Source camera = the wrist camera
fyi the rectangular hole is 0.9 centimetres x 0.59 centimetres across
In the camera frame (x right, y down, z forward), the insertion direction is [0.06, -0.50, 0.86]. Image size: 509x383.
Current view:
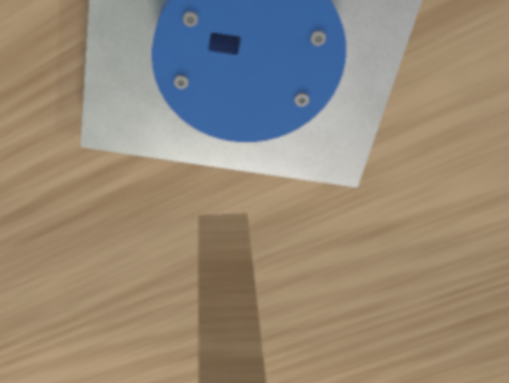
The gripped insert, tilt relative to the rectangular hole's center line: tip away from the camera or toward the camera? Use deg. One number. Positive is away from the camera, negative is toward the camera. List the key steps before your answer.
Tip at (223, 225)
20 mm back along its center line: (228, 315)
If it were straight, that would be at (223, 314)
The difference has a component of 1.0 px away from the camera
At about 5.09 px/mm, that's 1.0 / 5.09 = 0.2 mm
Its back end leans asin(0.2 / 20) = 1° that way, so its tip points toward the camera
Answer: -1
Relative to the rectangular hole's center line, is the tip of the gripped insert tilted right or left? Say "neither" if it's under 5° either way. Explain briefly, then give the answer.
Tip at (223, 225)
20 mm back along its center line: (228, 315)
If it were straight, that would be at (223, 314)
The difference has a component of 5.1 px right
At about 7.11 px/mm, that's 5.1 / 7.11 = 0.7 mm
Its back end leans asin(0.7 / 20) = 2° that way, so its tip points left
Answer: neither
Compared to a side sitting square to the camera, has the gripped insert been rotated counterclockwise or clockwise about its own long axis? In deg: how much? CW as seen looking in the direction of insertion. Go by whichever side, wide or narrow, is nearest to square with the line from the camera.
clockwise, 1°
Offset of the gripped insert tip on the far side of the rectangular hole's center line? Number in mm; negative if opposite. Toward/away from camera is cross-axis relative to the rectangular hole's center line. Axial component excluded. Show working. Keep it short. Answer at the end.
Tip at (223, 225), rectangular hole at (224, 43)
Gap along the axis ≈ 84.6 mm
Pushed straight in, it lands at (223, 41)
Its miss has a component of 2.7 px toward the camera
Scale that way ≈ 3.26 px/mm
Offset = 2.7 / 3.26 = 0.8 mm
Answer: -0.8
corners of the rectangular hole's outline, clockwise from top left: (210, 31), (241, 36), (238, 55), (207, 50)
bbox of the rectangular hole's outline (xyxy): [207, 31, 241, 55]
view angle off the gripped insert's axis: 39°
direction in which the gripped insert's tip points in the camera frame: [0.03, -0.51, 0.86]
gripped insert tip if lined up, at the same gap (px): (225, 229)
